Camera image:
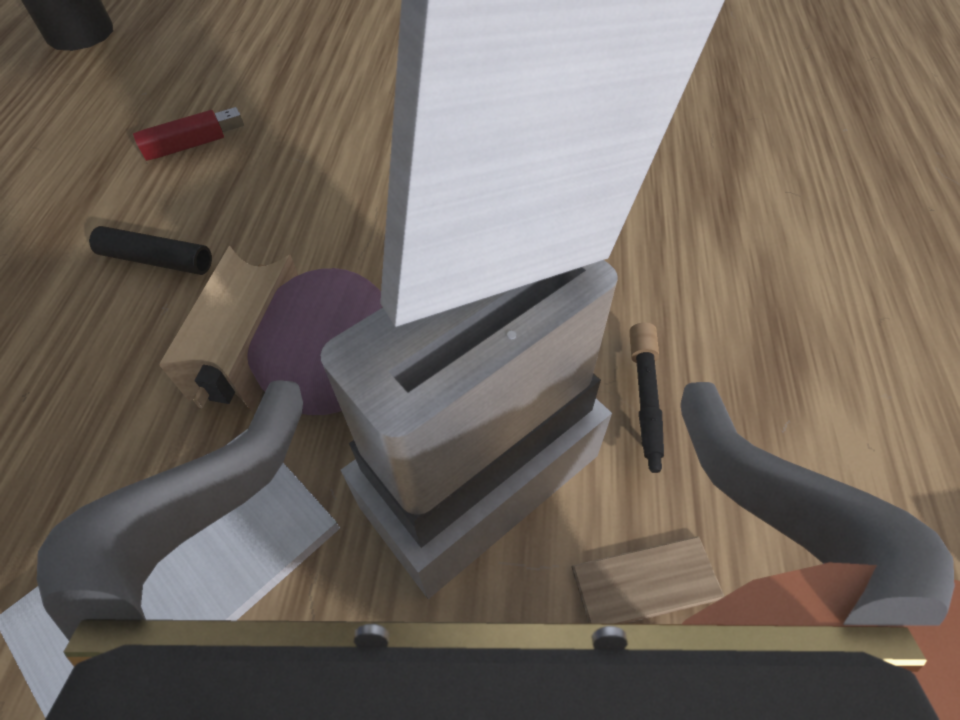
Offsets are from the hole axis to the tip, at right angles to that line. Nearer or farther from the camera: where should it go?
farther

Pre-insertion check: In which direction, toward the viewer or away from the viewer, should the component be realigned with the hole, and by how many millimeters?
Away from the viewer, 2.1 mm

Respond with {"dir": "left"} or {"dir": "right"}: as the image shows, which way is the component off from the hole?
{"dir": "right"}

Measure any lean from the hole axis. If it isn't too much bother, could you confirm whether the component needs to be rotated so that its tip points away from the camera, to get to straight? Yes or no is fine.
Yes

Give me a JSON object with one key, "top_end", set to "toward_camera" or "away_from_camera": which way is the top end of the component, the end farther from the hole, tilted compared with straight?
{"top_end": "away_from_camera"}

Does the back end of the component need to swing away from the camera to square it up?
No

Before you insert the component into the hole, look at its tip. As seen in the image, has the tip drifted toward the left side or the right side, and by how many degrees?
The left side, 11 degrees

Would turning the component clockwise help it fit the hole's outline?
No.

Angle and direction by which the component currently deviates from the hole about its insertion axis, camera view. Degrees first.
9° clockwise
